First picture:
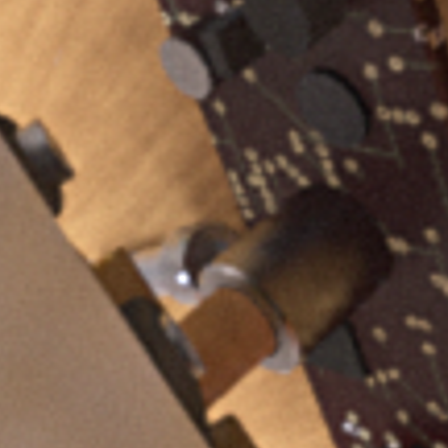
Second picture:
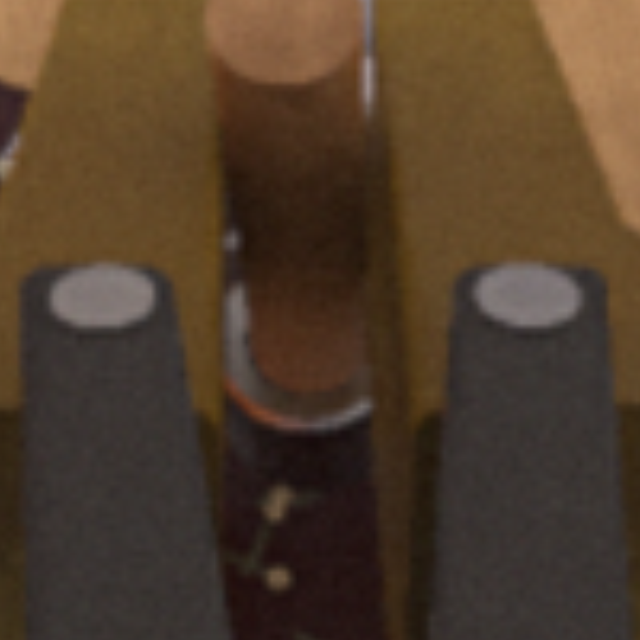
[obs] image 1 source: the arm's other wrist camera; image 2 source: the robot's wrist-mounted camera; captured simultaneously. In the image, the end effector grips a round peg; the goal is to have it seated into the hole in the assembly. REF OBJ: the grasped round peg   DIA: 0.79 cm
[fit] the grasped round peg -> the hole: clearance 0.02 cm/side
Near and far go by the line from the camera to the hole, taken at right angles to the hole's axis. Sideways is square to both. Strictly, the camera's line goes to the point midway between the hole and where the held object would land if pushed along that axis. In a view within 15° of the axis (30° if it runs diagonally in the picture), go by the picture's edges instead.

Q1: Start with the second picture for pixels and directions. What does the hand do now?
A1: It's lined up and straight, so push it straight in.
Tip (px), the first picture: (243, 321)
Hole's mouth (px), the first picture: (245, 321)
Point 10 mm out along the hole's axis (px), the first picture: (170, 387)
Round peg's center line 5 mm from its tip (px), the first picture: (206, 354)
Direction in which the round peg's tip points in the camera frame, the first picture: [0.69, -0.58, 0.43]
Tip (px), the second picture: (309, 335)
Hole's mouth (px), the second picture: (307, 336)
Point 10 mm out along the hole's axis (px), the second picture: (302, 277)
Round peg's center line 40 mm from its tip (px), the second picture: (287, 45)
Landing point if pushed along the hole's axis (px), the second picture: (309, 336)
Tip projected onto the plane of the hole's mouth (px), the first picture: (244, 320)
